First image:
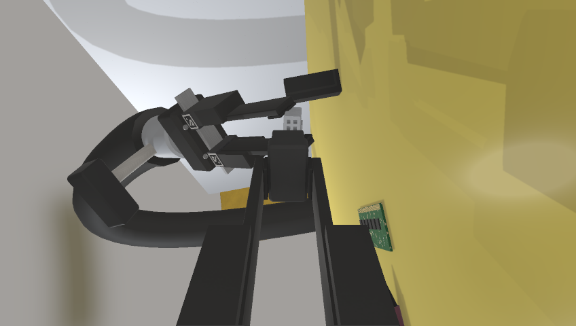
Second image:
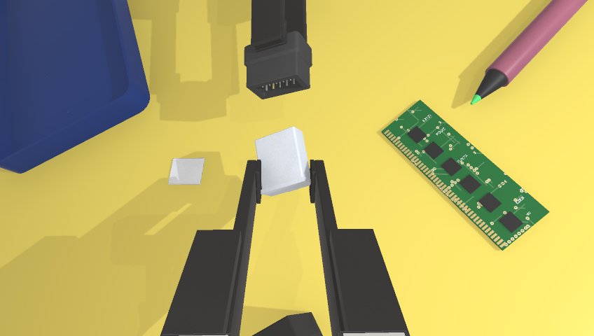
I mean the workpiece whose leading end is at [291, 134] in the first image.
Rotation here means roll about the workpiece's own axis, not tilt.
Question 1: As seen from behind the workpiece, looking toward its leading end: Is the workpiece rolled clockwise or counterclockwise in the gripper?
counterclockwise
